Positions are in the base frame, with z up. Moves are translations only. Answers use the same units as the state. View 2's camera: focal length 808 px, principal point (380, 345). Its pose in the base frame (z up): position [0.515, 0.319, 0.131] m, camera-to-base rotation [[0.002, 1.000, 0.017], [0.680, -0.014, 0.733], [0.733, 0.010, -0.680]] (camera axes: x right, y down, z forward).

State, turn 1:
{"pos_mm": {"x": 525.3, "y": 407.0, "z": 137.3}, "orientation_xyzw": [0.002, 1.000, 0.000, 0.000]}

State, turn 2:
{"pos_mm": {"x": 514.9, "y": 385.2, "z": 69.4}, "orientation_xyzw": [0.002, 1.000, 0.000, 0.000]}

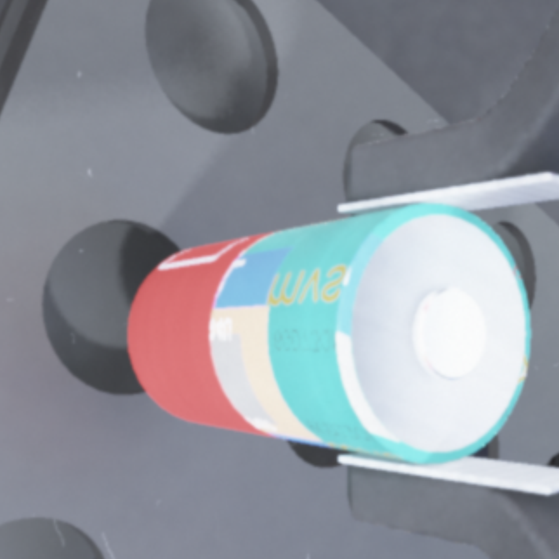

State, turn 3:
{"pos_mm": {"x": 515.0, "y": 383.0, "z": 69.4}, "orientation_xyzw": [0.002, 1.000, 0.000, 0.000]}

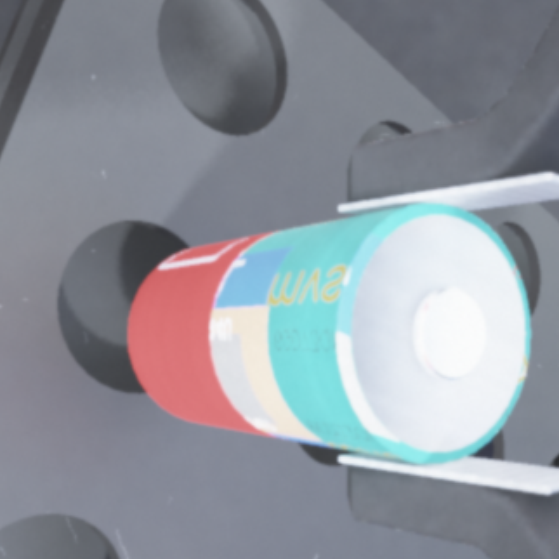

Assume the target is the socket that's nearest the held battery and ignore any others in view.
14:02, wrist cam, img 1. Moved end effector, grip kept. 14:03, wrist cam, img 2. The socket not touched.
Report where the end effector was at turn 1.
{"x": 525.3, "y": 407.0, "z": 137.3}
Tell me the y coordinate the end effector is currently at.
383.0 mm
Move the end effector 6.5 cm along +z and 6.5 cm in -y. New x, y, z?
{"x": 515.0, "y": 318.0, "z": 134.4}
